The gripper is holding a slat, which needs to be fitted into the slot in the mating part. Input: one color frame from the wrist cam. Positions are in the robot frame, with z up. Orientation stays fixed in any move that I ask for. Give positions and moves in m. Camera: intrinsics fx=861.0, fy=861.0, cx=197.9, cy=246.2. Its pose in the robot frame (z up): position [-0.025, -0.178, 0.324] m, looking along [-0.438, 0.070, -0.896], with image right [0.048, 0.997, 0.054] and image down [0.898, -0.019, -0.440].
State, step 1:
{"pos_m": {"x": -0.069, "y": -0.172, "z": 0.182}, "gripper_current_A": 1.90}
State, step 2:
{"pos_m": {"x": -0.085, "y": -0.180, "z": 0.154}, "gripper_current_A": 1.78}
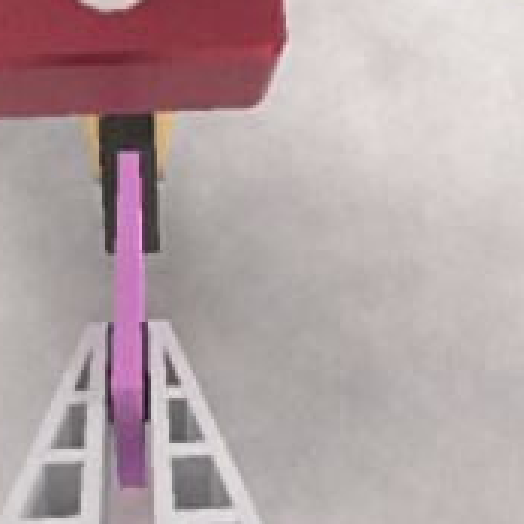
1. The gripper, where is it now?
{"x": -0.085, "y": -0.180, "z": 0.154}
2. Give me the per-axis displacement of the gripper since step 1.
{"x": -0.016, "y": -0.008, "z": -0.028}
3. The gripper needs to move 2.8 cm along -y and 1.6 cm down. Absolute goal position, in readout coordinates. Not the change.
{"x": -0.085, "y": -0.208, "z": 0.138}
